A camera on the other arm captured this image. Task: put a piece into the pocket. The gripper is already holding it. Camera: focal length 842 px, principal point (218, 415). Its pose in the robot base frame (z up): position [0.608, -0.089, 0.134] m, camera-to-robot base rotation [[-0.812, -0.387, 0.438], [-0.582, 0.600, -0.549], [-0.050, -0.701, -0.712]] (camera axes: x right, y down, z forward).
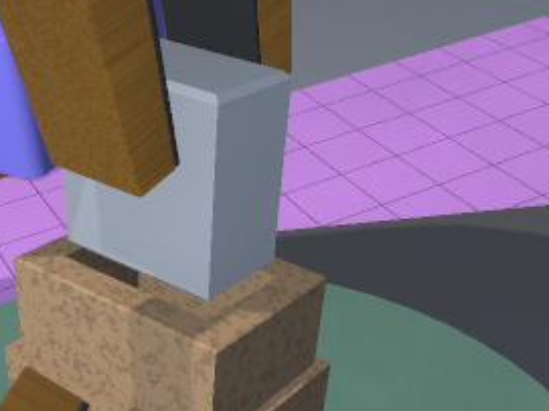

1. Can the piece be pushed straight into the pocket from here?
Yes. It's lined up and straight, so slide it straight in.

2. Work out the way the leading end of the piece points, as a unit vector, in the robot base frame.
[0.00, 0.17, -0.99]

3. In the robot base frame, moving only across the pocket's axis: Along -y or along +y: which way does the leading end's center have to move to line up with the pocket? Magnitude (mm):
0 mm

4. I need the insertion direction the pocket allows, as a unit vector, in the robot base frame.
[0.00, 0.17, -0.99]

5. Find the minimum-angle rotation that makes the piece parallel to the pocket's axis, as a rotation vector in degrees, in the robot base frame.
[0, 0, 0]

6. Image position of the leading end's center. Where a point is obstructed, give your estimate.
(169, 255)

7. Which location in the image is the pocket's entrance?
(170, 266)

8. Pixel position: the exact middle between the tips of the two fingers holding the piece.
(175, 115)

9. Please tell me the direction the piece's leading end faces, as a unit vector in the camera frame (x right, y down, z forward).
[-0.05, 0.79, 0.61]

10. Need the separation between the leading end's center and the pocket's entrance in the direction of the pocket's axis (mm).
2

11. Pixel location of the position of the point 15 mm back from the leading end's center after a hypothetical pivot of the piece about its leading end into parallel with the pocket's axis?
(171, 158)

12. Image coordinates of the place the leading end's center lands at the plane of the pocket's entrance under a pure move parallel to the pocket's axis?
(169, 266)
